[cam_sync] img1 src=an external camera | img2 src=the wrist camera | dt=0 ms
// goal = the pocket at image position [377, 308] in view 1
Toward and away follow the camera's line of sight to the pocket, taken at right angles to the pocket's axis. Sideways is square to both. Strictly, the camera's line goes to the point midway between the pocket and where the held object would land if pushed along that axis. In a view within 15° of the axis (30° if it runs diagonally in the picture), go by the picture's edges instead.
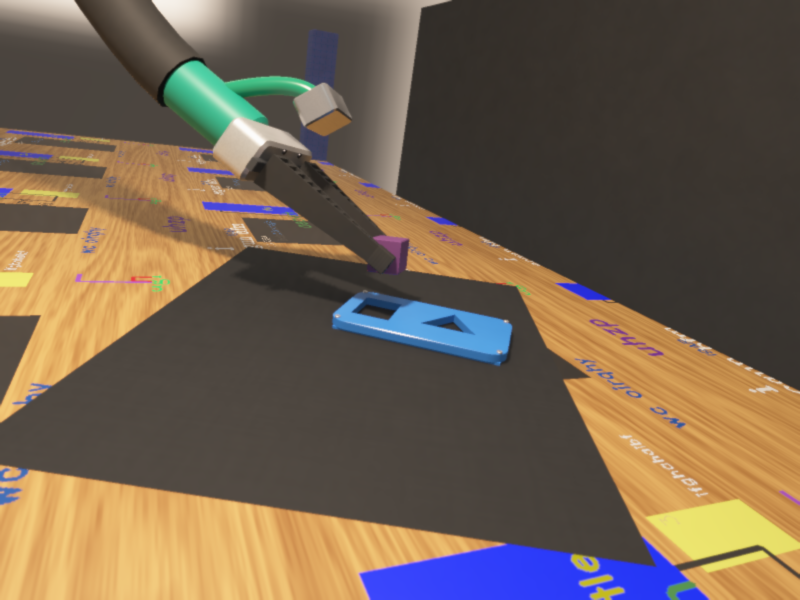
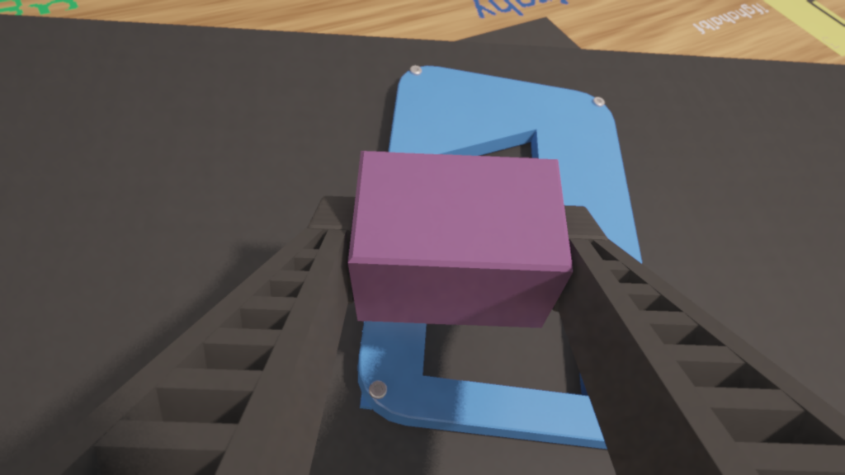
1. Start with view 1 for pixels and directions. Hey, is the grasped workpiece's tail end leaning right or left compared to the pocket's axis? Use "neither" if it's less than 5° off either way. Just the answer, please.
neither
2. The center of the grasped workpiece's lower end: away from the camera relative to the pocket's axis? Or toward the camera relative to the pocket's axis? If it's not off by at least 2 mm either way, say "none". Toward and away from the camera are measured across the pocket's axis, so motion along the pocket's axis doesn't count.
Away
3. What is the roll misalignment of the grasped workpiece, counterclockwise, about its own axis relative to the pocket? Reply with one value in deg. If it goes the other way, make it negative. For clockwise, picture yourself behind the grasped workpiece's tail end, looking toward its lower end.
3
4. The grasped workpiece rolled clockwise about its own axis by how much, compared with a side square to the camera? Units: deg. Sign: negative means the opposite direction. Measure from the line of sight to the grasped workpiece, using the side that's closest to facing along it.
11
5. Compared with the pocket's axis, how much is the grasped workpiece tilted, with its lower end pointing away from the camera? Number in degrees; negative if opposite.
-7
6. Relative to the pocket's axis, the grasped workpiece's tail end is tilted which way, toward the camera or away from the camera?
Away
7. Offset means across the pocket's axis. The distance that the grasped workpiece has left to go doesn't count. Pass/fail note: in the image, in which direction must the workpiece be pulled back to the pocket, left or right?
Left
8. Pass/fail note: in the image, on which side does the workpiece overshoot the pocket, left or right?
Right
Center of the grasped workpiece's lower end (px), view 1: [387, 270]
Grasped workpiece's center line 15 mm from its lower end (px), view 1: [389, 252]
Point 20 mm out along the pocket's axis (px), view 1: [380, 284]
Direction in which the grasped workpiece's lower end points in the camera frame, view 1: [-0.10, 0.98, 0.18]
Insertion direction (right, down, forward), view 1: [-0.14, 0.94, 0.31]
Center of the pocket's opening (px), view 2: [507, 331]
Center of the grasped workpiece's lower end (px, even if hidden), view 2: [449, 273]
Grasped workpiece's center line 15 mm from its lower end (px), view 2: [455, 238]
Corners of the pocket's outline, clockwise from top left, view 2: [429, 272], [580, 293], [592, 396], [422, 375]
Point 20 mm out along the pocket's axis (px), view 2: [530, 295]
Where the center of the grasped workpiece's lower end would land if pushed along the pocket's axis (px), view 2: [430, 325]
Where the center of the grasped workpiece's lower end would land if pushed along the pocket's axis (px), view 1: [383, 300]
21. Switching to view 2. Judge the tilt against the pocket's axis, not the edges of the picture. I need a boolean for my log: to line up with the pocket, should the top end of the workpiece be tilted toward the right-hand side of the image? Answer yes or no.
yes
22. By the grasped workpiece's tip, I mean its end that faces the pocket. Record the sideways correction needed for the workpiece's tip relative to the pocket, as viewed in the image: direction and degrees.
Left, 5°
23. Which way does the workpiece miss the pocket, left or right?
left
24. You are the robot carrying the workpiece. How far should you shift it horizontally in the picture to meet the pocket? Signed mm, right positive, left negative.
+19 mm
